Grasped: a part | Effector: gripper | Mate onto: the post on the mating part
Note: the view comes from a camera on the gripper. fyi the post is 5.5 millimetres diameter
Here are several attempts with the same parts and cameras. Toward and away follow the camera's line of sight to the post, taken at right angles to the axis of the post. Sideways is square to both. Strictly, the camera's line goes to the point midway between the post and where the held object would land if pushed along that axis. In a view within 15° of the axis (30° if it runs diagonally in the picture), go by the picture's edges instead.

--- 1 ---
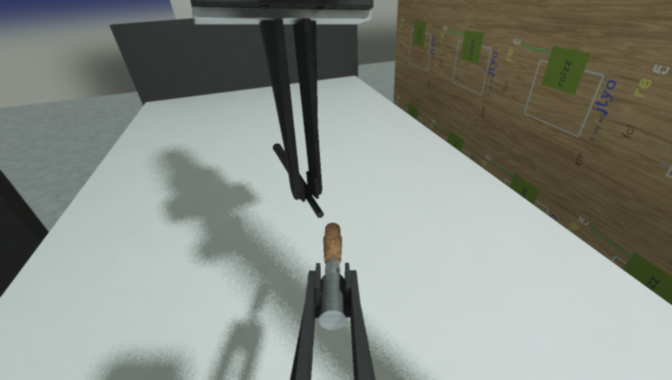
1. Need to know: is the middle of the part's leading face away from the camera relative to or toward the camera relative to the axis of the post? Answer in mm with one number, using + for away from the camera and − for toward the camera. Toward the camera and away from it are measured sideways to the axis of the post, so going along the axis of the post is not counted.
-2.7
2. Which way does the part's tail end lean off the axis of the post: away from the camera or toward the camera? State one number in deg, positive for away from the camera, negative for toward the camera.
-18
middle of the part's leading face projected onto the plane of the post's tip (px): (321, 211)
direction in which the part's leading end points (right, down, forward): [-0.03, -0.45, 0.89]

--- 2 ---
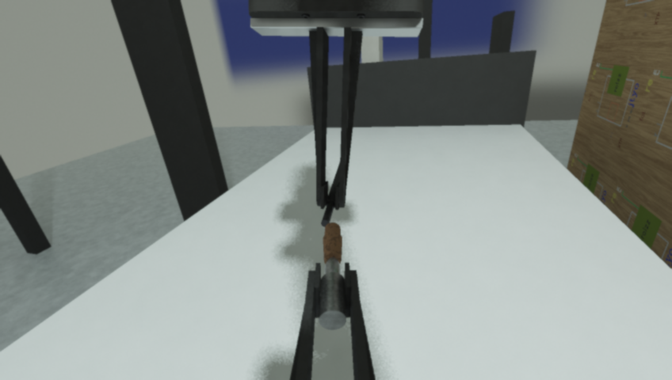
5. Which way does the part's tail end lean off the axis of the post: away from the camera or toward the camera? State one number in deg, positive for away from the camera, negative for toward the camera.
-2
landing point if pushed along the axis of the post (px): (333, 224)
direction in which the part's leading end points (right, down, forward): [-0.03, -0.45, 0.89]

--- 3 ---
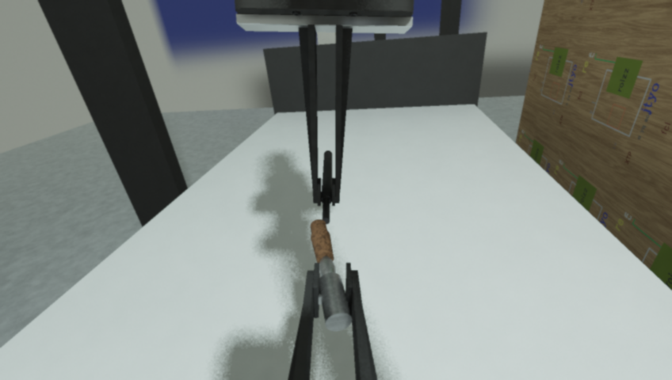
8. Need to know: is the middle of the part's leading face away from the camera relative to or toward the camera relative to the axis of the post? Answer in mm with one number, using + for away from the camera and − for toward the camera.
-4.7
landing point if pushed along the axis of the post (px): (318, 215)
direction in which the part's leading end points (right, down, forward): [-0.19, -0.50, 0.84]

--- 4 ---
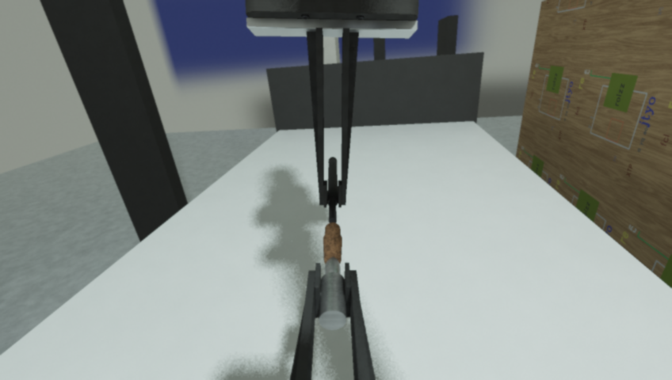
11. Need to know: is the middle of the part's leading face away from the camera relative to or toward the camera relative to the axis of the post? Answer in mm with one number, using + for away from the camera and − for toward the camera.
0.0
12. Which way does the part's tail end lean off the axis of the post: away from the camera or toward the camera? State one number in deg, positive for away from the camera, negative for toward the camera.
0
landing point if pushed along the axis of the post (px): (332, 221)
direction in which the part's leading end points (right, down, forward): [-0.03, -0.45, 0.89]

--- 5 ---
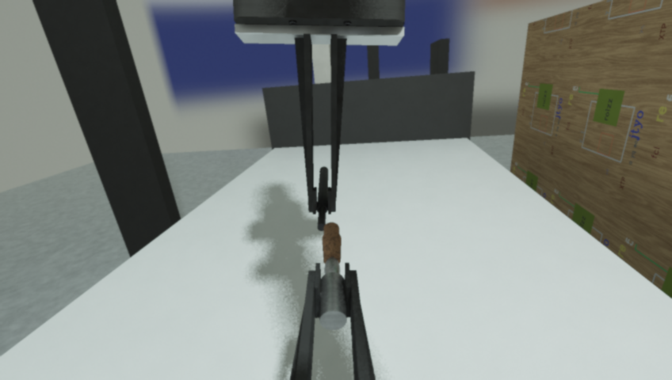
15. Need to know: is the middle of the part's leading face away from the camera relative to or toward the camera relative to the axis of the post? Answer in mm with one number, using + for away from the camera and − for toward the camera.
-0.6
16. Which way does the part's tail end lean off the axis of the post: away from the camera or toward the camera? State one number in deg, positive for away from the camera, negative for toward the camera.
4
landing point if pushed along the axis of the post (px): (331, 226)
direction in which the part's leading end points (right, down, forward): [-0.04, -0.45, 0.89]

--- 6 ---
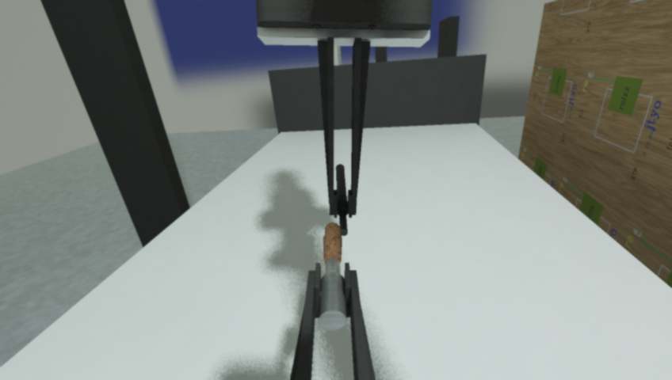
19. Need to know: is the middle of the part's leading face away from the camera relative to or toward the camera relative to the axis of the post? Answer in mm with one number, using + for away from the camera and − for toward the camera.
-5.5
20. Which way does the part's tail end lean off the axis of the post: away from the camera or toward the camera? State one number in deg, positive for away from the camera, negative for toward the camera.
0
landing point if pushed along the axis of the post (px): (332, 225)
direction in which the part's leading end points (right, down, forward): [-0.03, -0.45, 0.89]
